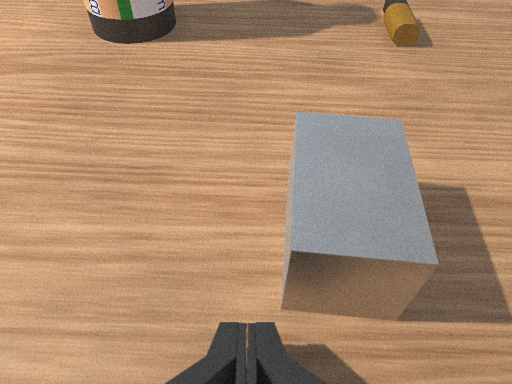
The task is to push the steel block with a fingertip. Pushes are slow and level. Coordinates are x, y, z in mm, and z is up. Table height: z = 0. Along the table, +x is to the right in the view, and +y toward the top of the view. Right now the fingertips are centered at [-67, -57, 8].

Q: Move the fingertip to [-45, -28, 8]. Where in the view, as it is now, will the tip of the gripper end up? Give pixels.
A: [314, 263]

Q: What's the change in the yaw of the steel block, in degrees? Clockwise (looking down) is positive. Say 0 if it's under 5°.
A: 0
